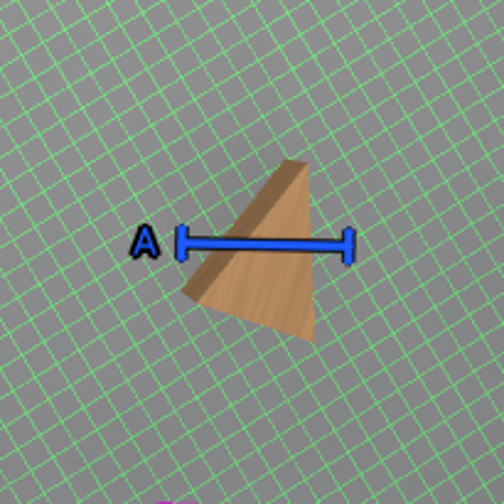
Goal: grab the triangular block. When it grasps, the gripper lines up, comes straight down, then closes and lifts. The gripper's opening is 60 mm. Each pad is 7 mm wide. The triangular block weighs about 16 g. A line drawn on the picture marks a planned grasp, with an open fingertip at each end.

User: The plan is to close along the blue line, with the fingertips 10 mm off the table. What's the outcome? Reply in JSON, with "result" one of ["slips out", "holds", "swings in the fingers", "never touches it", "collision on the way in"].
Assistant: {"result": "holds"}
